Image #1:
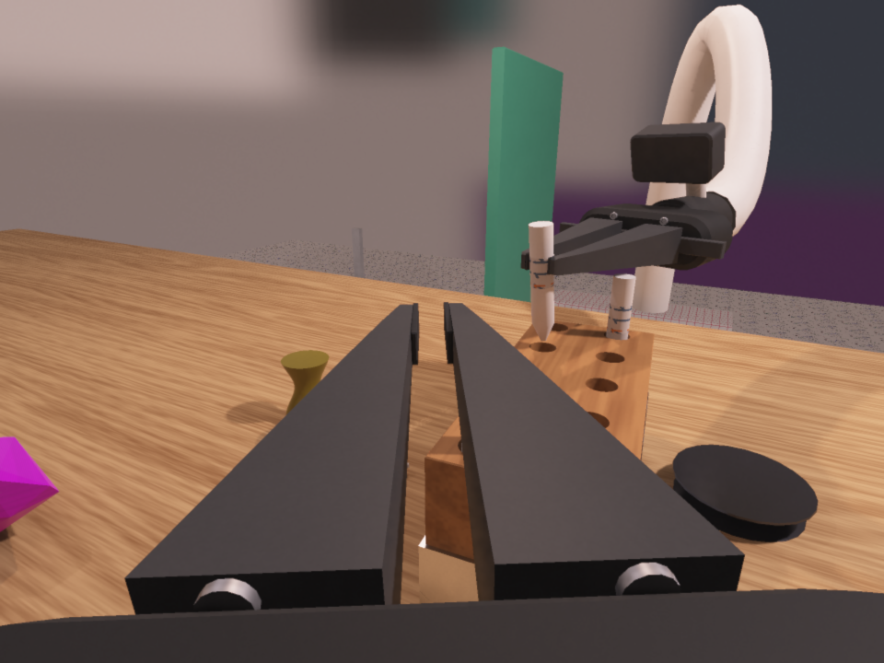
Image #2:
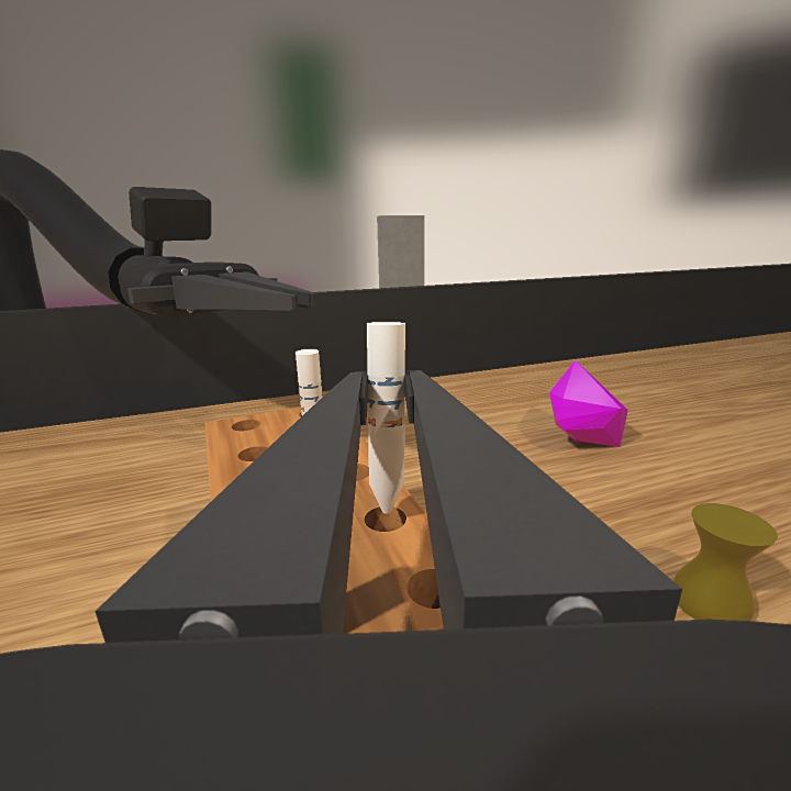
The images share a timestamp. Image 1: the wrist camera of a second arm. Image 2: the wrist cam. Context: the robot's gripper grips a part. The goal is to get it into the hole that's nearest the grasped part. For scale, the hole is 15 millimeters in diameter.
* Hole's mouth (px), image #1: (542, 347)
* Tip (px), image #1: (543, 340)
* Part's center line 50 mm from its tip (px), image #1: (541, 253)
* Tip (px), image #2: (386, 511)
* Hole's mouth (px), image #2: (385, 518)
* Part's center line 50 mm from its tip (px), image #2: (386, 370)
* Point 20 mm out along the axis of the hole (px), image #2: (383, 468)
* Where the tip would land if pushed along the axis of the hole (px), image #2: (387, 520)
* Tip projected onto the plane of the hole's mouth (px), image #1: (542, 346)
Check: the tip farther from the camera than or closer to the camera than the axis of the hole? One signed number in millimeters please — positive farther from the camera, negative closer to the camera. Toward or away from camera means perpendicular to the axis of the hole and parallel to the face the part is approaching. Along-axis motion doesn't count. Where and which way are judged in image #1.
1.3
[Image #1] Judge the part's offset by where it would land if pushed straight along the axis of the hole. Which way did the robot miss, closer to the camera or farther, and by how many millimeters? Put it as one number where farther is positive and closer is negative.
+1.3 mm
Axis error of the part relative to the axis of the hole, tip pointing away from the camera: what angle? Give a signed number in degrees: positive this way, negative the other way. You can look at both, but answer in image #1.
5
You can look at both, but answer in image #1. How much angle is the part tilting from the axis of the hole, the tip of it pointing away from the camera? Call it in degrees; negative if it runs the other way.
5
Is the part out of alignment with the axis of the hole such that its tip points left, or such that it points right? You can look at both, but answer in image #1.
Right
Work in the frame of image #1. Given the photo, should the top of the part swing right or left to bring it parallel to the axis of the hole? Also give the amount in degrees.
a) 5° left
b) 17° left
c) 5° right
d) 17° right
c
